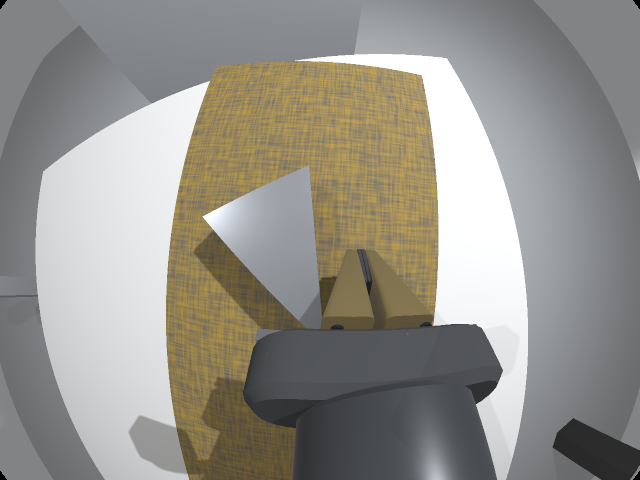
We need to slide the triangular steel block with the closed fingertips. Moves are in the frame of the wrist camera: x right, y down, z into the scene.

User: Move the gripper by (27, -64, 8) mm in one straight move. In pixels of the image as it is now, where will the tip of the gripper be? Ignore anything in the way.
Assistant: (395, 163)

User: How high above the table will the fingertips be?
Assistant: 17 mm

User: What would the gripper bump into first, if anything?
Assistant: Nothing
